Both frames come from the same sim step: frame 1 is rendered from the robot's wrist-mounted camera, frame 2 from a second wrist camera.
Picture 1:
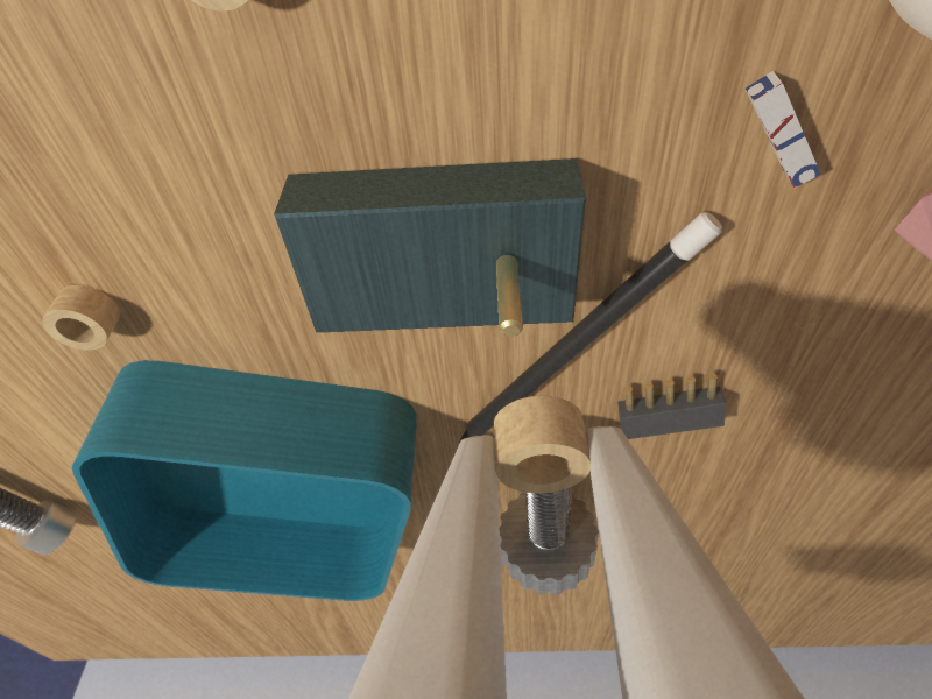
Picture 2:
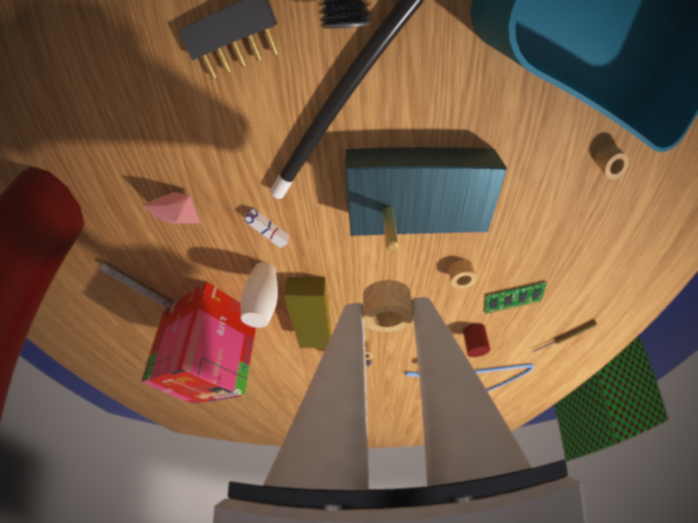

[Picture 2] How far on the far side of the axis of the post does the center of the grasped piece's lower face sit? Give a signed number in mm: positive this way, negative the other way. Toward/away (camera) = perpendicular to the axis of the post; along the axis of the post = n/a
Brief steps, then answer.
Picture 2: leading end at x=386, y=294, post at x=392, y=247
Picture 1: leading end at x=538, y=422, post at x=511, y=331
Let g be the gap along the axis, d the offset away from picture 2's camera, and s the offset to the right in picture 2
s ≈ -4.5 mm
In picture 2 it looks 18.8 mm out along the axis: 0.73 g + 0.68 d + 0.01 s = 18.8
In picture 1 it looks 20.6 mm out along the axis: 0.72 g - 0.69 d + 0.04 s = 20.6
Solving: g = 27.3 mm, d = -1.6 mm
Answer: -1.6

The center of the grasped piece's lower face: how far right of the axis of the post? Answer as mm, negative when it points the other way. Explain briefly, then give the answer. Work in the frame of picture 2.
Leading end at x=386, y=294, post at x=392, y=247
Gap along the axis ≈ 27.3 mm
Pushed straight on, it lands at x=382, y=246
Its miss has a component of 9.6 px left
Scale that way ≈ 2.13 px/mm
Offset = 9.6 / 2.13 = 4.5 mm
Answer: -4.5

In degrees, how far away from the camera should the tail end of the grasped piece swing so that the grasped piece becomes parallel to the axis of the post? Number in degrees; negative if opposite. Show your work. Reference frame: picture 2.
Leading end at x=386, y=294
10 mm back along its center line: x=388, y=314
If it were straight, that would be at x=388, y=314
The difference has a component of 0.0 px toward the camera
At about 1.32 px/mm, that's 0.0 / 1.32 = 0.0 mm
Its tail end leans asin(0.0 / 10) = 0° that way
Answer: 0
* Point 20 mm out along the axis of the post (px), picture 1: x=515, y=393
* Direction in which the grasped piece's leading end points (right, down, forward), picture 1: [0.00, -0.74, 0.67]
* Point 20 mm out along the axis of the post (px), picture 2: x=396, y=281
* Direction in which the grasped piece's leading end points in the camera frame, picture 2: [0.02, -0.74, 0.67]
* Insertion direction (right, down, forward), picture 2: [0.01, -0.74, 0.67]
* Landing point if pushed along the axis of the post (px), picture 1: x=529, y=333

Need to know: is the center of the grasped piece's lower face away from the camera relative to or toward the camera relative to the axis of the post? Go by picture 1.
Away

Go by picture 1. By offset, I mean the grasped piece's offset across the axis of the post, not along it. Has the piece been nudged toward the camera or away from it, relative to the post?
Away from it
